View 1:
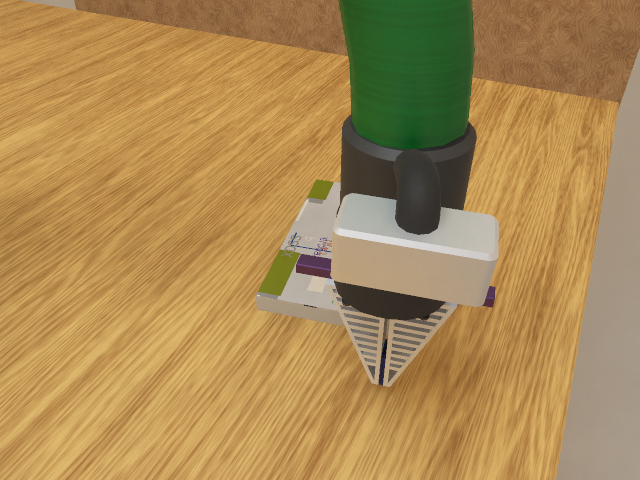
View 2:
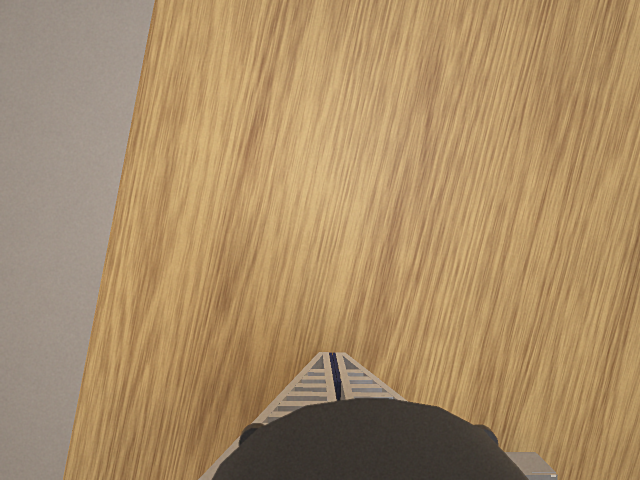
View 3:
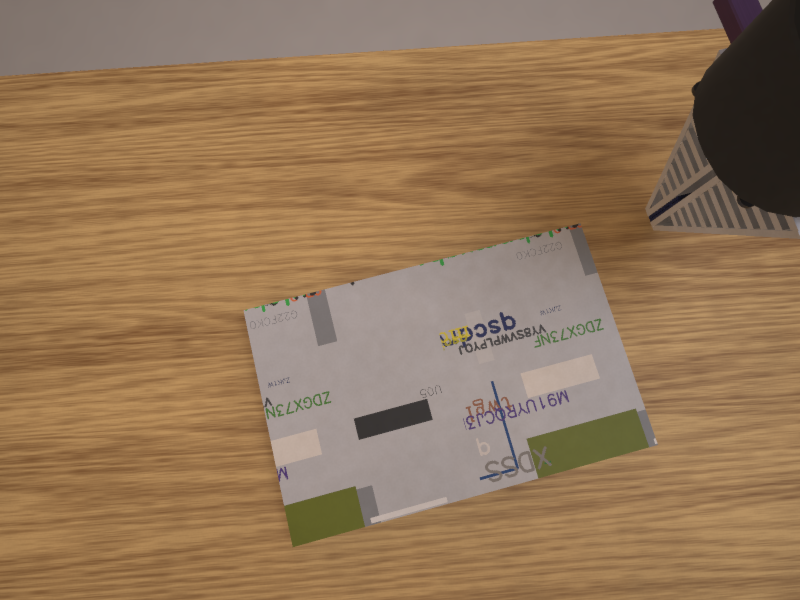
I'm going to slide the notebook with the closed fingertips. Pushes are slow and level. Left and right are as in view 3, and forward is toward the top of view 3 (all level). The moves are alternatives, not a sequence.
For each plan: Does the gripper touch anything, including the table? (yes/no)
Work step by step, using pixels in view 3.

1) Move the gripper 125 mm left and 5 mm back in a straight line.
Path of the gripper's tip: [663, 215] to [369, 228]
Height above the table: 7 mm to 7 mm
After 33 mm, a finger hits the notebook at [578, 223].
Answer: yes

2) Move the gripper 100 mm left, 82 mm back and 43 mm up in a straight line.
Path of the gripper's tip: [663, 215] to [439, 419]
Height above the table: 7 mm to 50 mm
Nothing is in the way.
Answer: no

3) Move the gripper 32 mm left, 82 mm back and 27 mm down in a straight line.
Path of the gripper's tip: [663, 215] to [579, 410]
Height above the table: 7 mm to -19 mm
After 27 mm, a finger hits the table at [653, 272].
Answer: yes

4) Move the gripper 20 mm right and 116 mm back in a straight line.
Path of the gripper's tip: [663, 215] to [746, 505]
Height above the table: 7 mm to 7 mm
Nothing is in the way.
Answer: no

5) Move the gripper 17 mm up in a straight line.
Path of the gripper's tip: [663, 215] to [686, 200]
Height above the table: 7 mm to 25 mm
Nothing is in the way.
Answer: no
